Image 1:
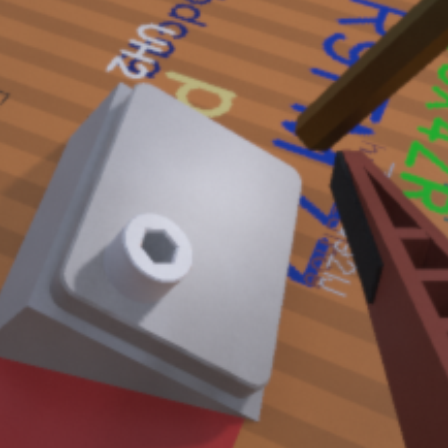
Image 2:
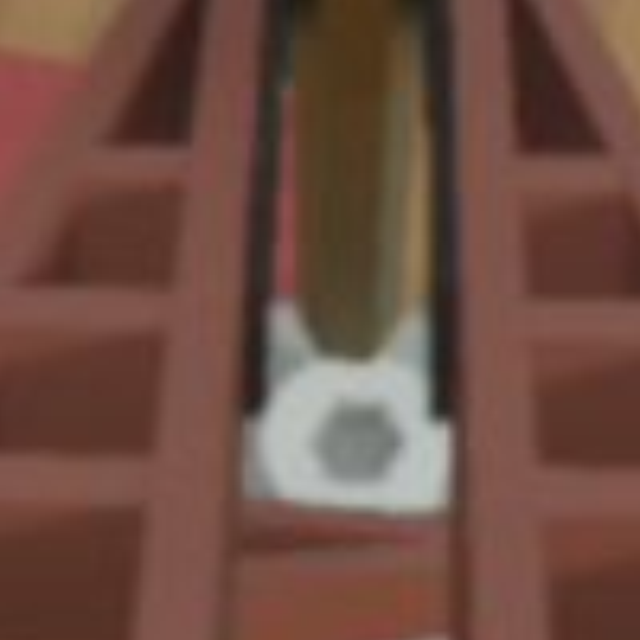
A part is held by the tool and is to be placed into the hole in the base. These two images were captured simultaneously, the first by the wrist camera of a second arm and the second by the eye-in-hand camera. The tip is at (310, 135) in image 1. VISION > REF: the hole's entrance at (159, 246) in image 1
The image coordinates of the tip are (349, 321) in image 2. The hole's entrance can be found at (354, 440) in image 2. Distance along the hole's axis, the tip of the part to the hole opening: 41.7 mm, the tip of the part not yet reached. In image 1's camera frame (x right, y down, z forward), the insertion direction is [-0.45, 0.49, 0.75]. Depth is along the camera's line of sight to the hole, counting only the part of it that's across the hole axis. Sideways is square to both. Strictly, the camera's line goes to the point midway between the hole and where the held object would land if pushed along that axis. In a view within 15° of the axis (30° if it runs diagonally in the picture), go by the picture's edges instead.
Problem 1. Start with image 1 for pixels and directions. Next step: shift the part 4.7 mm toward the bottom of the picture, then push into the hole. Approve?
No. That move goes the wrong way. Move the part 4.7 mm toward the top of the picture. Then push it straight in.
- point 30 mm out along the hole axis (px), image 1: (246, 156)
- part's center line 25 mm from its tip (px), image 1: (431, 26)
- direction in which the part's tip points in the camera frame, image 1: [-0.45, 0.46, 0.77]
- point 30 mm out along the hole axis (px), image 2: (374, 320)
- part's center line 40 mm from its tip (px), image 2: (354, 85)
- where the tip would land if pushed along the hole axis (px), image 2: (325, 489)
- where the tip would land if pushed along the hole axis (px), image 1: (176, 264)

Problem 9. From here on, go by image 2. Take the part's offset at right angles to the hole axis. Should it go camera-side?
No.

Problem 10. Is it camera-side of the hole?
Yes.

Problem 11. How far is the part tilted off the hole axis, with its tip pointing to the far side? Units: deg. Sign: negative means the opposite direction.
1
